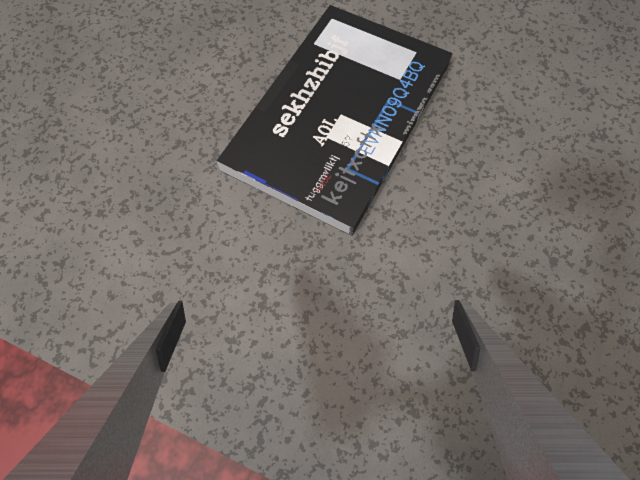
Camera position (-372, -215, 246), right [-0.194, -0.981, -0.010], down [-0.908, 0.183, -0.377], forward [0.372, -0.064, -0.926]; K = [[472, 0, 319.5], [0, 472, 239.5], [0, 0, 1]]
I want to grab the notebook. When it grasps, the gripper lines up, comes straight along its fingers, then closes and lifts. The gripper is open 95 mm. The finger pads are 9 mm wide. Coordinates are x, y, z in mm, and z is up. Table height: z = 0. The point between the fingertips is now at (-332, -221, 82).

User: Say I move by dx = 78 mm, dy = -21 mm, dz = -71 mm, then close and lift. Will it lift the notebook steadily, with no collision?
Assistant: No

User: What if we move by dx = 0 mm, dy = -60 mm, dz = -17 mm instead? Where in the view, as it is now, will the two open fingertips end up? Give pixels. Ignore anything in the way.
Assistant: (347, 291) and (589, 291)

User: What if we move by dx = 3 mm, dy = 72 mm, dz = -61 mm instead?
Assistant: (66, 365) and (269, 365)

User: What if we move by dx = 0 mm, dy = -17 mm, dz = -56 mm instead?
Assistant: (254, 332) and (459, 331)

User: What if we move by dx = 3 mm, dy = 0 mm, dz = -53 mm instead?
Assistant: (215, 333) and (422, 332)

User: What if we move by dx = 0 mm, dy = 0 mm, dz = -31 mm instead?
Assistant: (205, 328) and (434, 328)

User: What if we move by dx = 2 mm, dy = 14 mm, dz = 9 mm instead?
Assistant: (134, 307) and (416, 307)

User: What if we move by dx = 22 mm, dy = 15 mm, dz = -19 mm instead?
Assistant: (155, 278) and (389, 277)
